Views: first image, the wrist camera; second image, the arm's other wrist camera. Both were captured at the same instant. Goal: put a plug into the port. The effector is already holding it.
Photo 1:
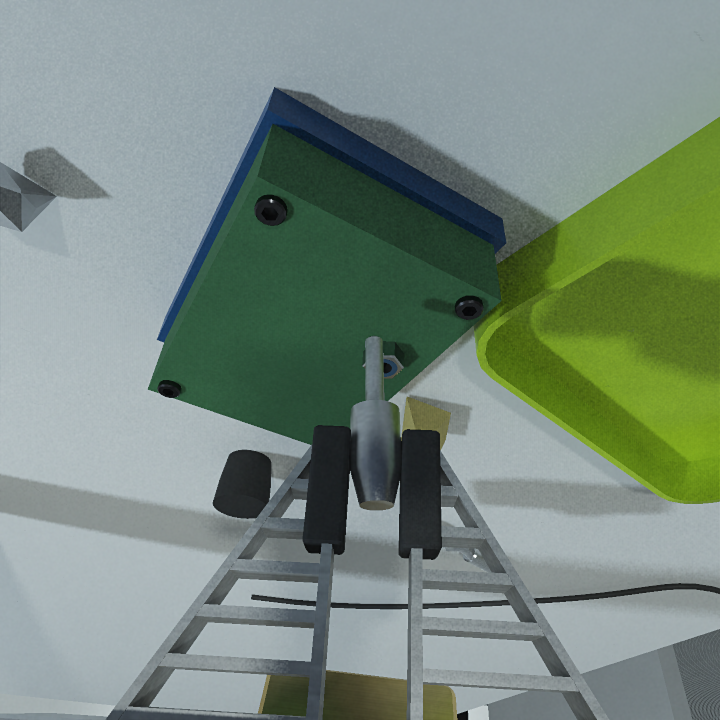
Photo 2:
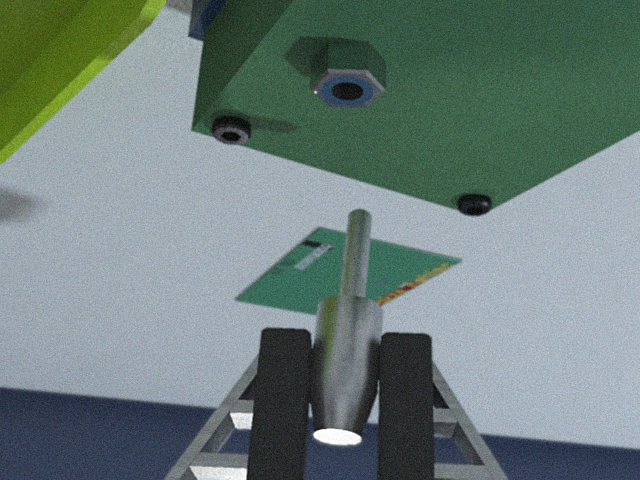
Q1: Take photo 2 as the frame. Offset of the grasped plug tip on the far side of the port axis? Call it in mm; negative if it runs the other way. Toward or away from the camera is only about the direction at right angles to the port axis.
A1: 22
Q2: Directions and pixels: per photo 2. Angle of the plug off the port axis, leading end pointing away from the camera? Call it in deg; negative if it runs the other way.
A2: 8
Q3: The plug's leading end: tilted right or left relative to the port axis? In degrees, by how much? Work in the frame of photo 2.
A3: right, 3°
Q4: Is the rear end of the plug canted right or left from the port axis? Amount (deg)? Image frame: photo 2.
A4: left, 3°
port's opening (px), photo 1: (383, 368)
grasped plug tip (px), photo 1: (374, 339)
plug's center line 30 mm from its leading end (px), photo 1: (376, 465)
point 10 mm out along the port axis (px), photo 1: (381, 398)
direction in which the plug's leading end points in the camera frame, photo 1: [0.00, -0.86, 0.52]
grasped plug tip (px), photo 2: (360, 213)
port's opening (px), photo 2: (347, 91)
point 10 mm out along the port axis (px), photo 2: (344, 151)
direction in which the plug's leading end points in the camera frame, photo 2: [0.11, -0.85, 0.51]
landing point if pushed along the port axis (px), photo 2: (362, 163)
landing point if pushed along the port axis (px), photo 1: (375, 309)
